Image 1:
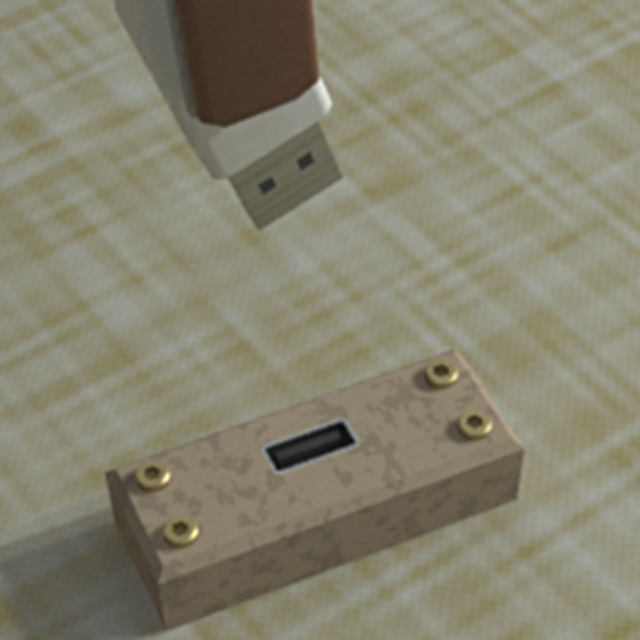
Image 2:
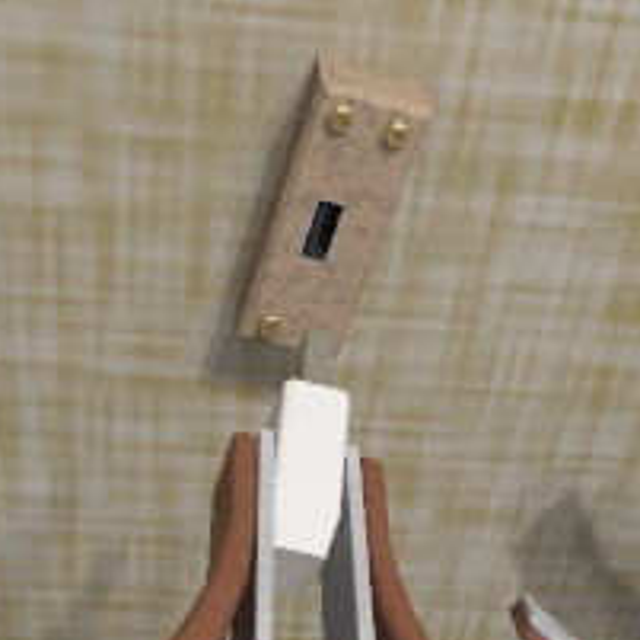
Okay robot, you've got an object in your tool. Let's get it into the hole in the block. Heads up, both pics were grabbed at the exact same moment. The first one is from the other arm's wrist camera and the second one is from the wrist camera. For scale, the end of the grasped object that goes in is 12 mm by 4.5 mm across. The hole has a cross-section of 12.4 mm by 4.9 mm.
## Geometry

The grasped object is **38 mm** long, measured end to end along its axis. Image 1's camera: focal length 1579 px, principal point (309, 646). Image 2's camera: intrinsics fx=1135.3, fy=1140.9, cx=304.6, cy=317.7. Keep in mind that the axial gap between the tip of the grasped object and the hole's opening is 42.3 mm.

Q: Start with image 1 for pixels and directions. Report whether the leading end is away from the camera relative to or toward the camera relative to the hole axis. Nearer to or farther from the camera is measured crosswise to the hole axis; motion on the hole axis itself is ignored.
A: Away
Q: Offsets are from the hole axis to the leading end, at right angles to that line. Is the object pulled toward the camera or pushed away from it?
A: pushed
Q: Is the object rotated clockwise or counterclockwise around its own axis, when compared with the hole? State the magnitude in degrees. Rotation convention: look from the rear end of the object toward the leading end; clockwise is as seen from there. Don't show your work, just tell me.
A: 1° counterclockwise
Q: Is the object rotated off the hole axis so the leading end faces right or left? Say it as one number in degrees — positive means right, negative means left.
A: 18
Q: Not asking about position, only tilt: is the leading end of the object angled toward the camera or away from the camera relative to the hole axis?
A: Away
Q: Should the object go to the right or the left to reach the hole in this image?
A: The right
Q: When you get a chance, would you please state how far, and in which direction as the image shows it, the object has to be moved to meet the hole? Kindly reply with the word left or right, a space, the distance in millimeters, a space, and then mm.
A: right 1.1 mm
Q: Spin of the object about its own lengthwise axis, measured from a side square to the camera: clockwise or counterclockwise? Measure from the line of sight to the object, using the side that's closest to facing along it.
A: Counterclockwise
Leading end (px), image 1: (294, 194)
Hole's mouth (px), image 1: (310, 446)
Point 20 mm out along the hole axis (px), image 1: (307, 348)
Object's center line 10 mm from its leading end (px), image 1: (265, 136)
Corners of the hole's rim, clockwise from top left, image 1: (263, 448), (343, 419), (357, 444), (277, 473)
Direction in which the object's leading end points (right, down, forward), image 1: [0.32, 0.42, 0.85]
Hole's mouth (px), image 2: (322, 231)
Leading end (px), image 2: (311, 350)
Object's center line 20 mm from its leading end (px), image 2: (299, 458)
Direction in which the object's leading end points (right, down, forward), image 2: [0.09, -0.75, 0.65]
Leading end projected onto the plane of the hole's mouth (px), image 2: (301, 223)
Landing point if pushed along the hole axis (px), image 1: (302, 424)
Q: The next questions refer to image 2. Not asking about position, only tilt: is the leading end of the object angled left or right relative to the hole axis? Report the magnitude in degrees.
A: 9° right
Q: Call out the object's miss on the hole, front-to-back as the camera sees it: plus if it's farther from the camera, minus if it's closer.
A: -2.1 mm
